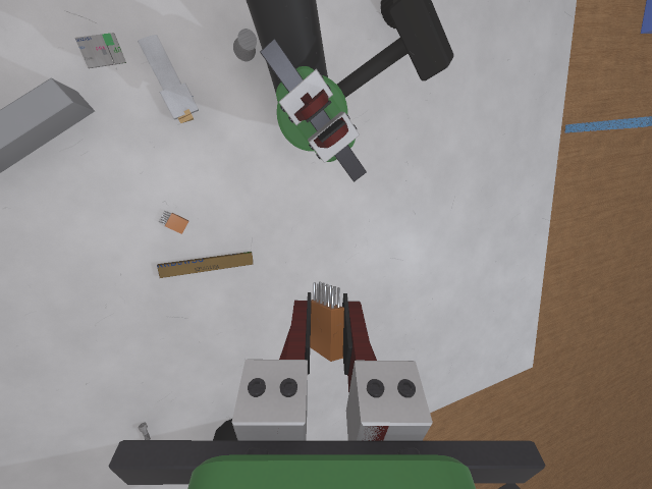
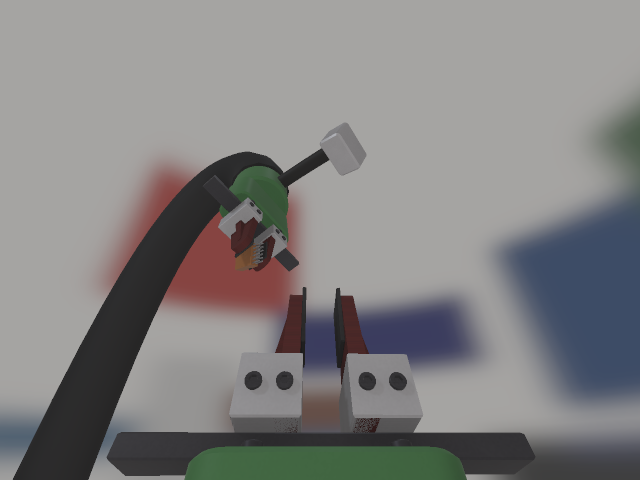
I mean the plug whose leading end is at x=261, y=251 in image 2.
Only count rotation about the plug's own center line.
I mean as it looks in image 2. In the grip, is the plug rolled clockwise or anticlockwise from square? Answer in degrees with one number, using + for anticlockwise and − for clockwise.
+31.2

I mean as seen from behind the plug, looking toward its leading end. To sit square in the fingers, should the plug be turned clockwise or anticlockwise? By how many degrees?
31.2° anticlockwise

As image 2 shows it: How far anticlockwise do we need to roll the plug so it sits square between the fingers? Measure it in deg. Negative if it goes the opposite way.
-31.2

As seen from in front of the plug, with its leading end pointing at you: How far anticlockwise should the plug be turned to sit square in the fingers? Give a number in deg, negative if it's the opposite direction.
-31.2
